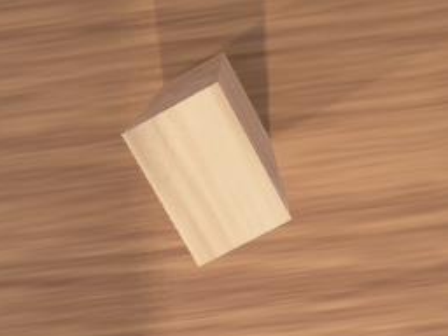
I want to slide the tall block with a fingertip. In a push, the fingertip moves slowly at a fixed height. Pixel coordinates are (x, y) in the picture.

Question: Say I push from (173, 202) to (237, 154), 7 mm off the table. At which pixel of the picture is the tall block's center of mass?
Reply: (213, 137)

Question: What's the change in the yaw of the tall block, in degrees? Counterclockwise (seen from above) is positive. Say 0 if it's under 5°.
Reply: 32
